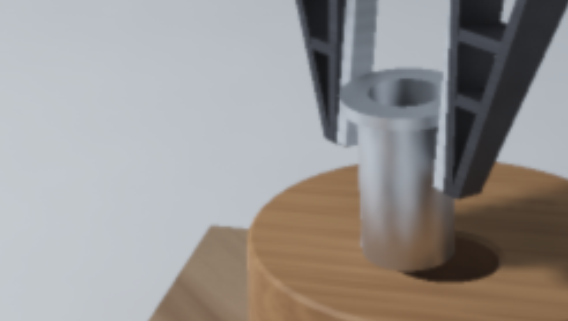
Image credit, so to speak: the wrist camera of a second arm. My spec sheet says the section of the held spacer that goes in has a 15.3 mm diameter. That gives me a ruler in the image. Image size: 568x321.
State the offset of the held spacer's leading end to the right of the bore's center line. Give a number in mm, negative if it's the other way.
-5.9
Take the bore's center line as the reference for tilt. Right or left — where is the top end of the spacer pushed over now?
It is pushed over to the left.
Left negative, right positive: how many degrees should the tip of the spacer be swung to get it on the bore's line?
-3°
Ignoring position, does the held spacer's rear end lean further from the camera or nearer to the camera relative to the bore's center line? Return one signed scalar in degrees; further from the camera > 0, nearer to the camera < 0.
-3
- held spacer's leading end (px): (408, 248)
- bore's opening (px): (444, 255)
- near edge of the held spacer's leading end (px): (407, 271)
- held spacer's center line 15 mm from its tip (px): (406, 165)
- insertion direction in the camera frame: [0.01, 0.93, 0.37]
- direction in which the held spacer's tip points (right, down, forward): [0.06, 0.91, 0.41]
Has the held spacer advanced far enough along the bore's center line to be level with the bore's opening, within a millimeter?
yes
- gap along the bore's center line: 0.7 mm
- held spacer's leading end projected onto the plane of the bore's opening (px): (408, 251)
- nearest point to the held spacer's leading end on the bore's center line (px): (444, 251)
